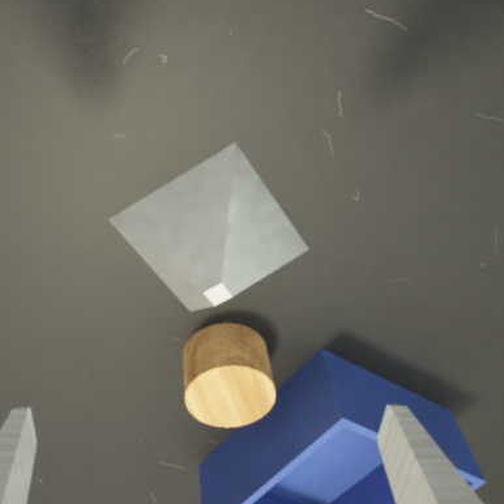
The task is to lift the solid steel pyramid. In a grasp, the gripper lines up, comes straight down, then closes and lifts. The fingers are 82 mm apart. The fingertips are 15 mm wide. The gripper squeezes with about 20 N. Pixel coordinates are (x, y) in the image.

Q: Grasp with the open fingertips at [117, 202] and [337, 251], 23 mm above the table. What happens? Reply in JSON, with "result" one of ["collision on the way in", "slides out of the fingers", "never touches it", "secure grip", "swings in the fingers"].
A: {"result": "slides out of the fingers"}
